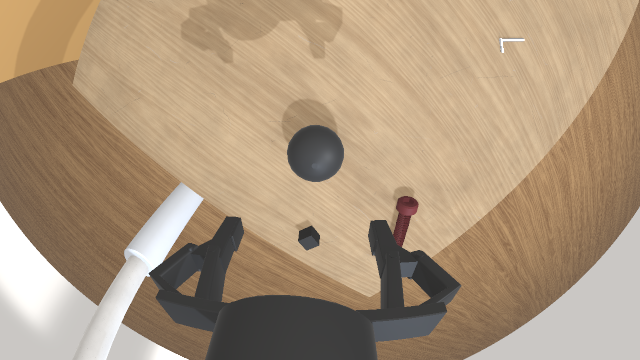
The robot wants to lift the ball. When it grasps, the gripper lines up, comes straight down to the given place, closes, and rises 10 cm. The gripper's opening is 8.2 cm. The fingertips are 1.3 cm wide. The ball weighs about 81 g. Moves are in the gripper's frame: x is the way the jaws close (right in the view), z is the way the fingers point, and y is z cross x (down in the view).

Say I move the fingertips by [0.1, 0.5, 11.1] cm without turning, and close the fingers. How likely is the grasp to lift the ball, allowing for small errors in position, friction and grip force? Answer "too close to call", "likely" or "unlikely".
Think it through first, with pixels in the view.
Open fingertips: [274, 159] and [352, 161]
Their height above the table: 5.2 cm
Way in: clear.
The fingers overlap it by 1.1 cm from their tips.
They meet a corner or a slope.
That's too steep for friction to hold.
Answer: unlikely

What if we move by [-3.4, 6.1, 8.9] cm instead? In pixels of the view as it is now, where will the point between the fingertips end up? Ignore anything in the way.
[280, 215]

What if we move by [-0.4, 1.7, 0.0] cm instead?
[299, 246]

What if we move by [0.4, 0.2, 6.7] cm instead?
[314, 179]

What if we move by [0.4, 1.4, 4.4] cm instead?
[313, 205]

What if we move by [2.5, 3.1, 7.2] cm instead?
[337, 203]

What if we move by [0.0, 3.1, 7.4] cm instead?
[310, 201]

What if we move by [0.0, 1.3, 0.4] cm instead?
[305, 238]
